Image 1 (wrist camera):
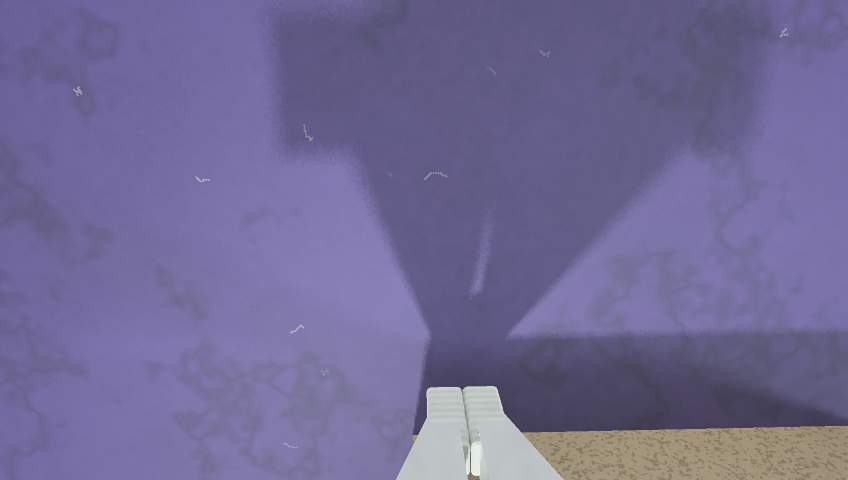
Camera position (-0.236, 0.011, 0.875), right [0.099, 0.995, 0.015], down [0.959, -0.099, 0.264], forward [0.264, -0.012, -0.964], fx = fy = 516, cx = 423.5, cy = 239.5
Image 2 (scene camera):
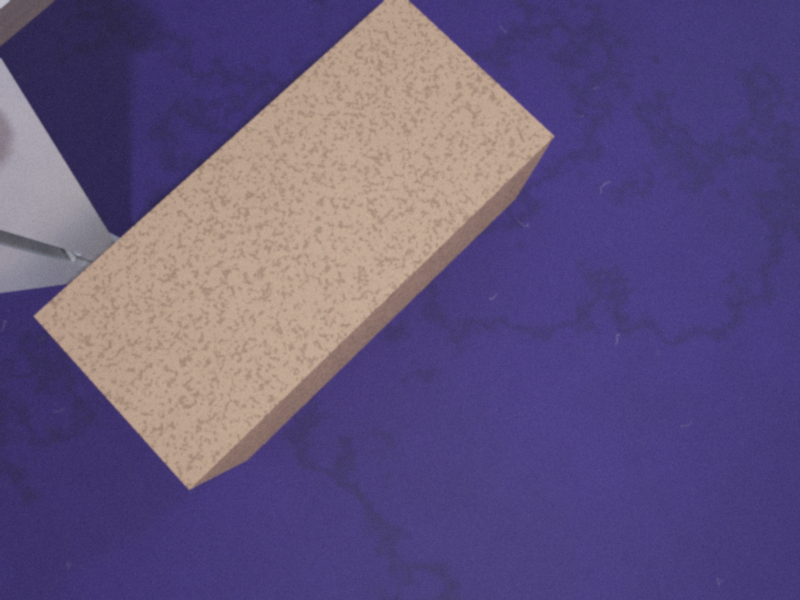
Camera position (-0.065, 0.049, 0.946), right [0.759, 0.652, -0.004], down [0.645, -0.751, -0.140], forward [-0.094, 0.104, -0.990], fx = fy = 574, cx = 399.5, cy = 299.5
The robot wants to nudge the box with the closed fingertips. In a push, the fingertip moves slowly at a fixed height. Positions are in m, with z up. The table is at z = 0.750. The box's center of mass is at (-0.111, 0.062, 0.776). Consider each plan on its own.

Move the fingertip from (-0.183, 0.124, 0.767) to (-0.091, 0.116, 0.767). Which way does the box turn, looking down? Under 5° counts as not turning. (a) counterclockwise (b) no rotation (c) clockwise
c

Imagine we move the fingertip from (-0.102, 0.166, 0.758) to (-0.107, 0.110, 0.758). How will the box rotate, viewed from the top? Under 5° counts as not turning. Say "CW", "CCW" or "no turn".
no turn

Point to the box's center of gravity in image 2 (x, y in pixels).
(314, 247)

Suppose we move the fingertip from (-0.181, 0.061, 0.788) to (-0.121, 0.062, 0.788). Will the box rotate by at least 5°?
No.

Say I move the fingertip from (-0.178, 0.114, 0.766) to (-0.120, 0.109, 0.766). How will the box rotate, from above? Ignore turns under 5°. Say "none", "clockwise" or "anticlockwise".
clockwise

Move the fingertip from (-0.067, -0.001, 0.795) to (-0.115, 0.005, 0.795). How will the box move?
It slides, and turns clockwise by about 20° (seen from above).

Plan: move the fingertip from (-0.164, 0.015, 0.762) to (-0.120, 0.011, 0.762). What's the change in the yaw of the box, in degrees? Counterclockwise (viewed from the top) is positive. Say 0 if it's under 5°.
21

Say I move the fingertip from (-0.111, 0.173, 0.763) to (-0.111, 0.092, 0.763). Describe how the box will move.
It slides along with almost no turn.

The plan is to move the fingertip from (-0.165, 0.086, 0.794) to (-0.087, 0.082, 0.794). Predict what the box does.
It slides, and turns clockwise by about 40° (seen from above).
